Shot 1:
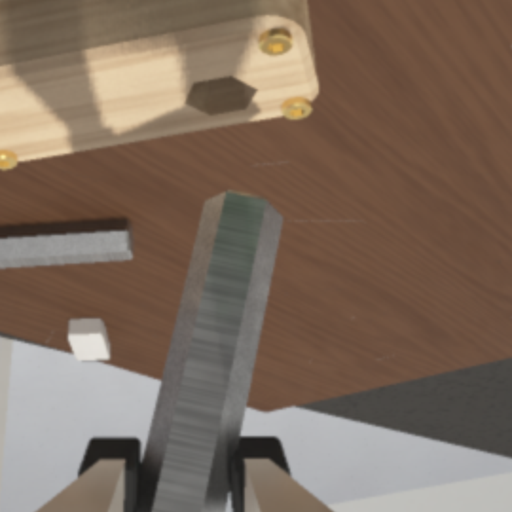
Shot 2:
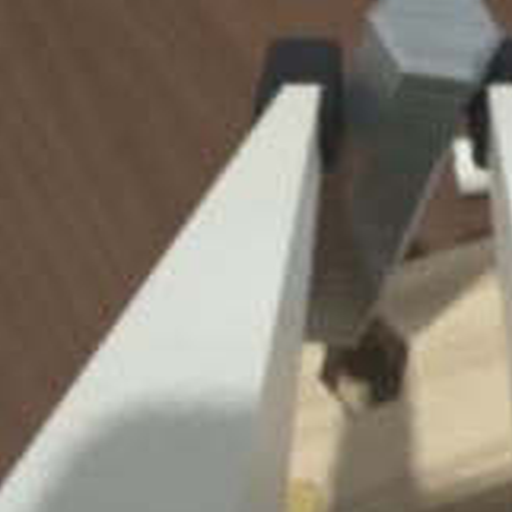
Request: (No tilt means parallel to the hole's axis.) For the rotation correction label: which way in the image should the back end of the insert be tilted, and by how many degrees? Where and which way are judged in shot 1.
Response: Right, 16°

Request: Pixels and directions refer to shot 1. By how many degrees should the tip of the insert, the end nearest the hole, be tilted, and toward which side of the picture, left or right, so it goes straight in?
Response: 16° to the left

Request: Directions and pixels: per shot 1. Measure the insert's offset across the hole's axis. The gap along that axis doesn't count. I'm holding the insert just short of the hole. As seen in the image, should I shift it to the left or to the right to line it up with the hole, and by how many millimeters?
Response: To the left, 3.3 mm

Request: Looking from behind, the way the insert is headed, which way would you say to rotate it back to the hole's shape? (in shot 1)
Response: Counterclockwise.
